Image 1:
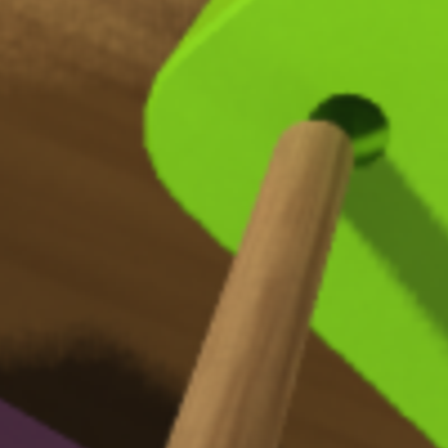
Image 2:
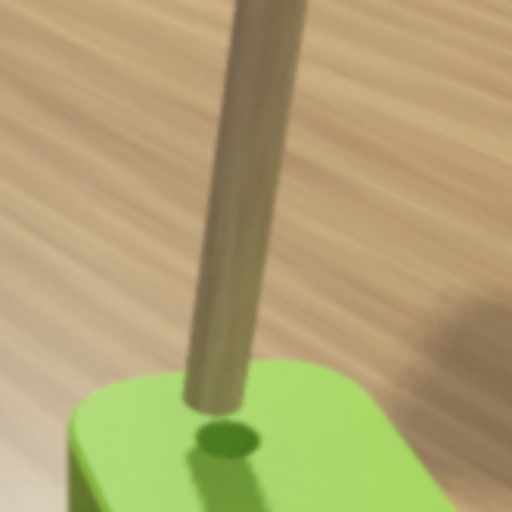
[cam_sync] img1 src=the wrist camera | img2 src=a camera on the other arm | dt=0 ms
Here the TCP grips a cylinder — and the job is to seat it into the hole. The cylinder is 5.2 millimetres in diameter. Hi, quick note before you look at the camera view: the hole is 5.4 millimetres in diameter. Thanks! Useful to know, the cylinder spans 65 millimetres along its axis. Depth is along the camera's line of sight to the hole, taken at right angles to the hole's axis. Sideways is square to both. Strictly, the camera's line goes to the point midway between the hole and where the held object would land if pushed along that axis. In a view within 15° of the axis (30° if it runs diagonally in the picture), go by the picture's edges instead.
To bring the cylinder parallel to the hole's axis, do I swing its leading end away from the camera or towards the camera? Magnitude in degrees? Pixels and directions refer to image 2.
Towards, 1 degree
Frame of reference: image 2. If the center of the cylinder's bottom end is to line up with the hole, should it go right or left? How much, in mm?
Right, 1.5 mm
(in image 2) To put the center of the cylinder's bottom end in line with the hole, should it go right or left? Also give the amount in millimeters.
Right, 1.5 mm
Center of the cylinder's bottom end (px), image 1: (314, 156)
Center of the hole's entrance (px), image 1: (349, 132)
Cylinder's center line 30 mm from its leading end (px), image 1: (234, 411)
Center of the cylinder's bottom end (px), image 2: (212, 399)
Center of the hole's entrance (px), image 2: (228, 438)
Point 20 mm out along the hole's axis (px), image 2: (242, 225)
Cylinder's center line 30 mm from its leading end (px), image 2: (262, 61)
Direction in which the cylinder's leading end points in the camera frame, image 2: [-0.11, 0.81, 0.58]
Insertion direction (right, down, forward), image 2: [-0.04, 0.83, 0.56]
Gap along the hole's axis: 3.5 mm
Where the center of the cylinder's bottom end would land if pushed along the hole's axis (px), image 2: (210, 434)
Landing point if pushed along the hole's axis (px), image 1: (325, 132)
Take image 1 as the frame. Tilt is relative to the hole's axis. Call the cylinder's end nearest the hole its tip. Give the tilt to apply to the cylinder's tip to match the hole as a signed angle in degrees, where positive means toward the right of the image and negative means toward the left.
+4°
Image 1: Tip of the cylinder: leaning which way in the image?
Left
